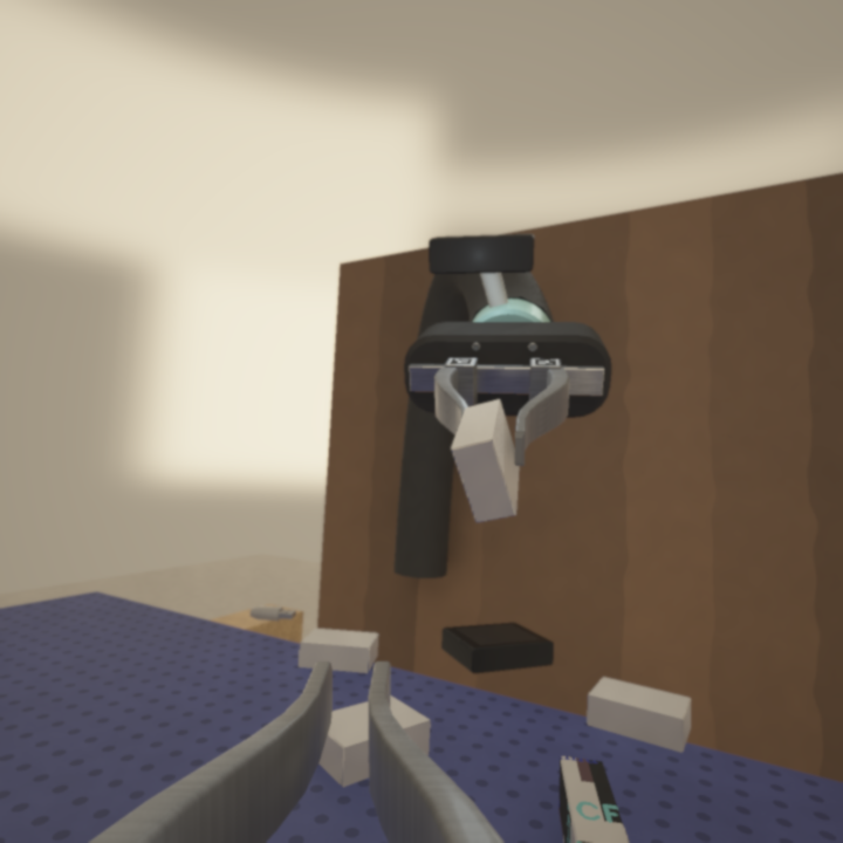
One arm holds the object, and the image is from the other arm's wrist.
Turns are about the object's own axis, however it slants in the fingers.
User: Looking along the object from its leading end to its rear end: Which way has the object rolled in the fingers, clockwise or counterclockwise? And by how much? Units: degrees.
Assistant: counterclockwise, 17°
